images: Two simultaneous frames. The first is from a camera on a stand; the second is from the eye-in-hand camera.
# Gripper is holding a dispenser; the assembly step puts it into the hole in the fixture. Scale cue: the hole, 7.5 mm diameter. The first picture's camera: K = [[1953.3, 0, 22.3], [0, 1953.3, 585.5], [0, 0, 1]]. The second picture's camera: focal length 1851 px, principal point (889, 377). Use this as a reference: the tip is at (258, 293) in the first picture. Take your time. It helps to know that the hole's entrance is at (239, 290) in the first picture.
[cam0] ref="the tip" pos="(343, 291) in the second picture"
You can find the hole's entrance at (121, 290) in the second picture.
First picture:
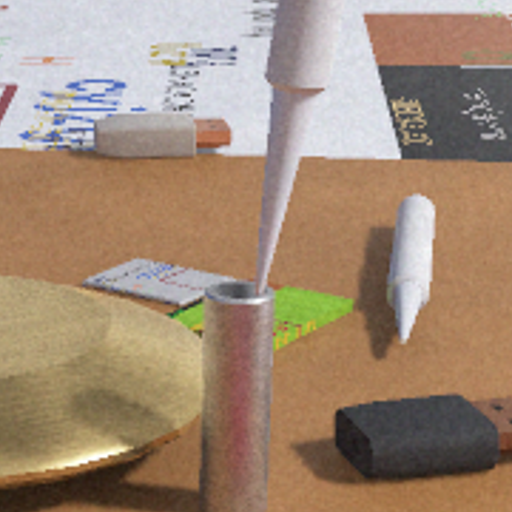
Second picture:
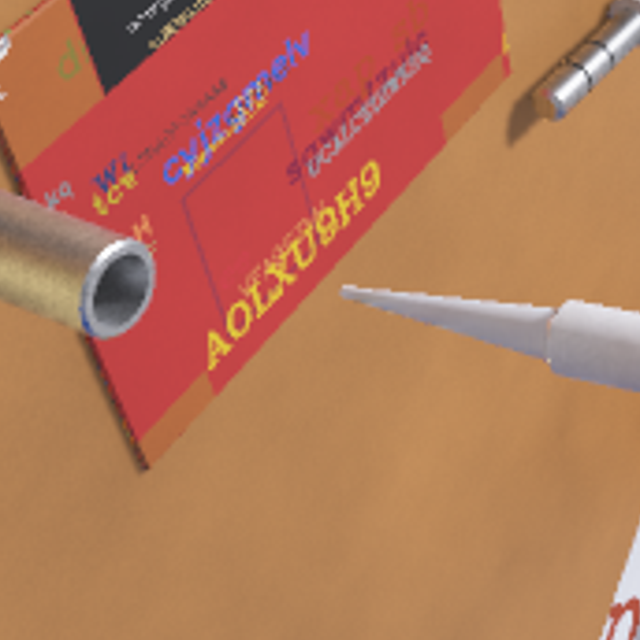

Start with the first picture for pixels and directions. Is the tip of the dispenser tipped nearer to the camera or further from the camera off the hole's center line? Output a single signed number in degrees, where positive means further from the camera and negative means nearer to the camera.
-2
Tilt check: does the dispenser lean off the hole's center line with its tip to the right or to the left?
left
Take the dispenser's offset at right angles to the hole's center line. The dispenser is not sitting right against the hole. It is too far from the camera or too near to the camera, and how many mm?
Too near to the camera, by 25 mm.
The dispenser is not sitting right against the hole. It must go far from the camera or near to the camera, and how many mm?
Far from the camera, by 25 mm.
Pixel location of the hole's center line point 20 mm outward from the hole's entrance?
(243, 149)
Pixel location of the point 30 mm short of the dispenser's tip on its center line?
(301, 56)
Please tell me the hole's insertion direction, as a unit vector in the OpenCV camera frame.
[0.02, 0.90, 0.44]
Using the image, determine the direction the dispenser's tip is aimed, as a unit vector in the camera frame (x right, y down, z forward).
[-0.12, 0.90, 0.42]
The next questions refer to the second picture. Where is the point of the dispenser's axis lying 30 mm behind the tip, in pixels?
(592, 343)
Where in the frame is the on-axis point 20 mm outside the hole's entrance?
(297, 358)
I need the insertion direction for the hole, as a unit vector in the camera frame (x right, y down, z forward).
[-0.91, -0.33, 0.24]
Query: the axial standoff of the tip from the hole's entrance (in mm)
8 mm
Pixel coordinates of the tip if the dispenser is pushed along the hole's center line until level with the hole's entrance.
(283, 269)
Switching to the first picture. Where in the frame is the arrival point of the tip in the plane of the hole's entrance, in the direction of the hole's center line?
(256, 350)
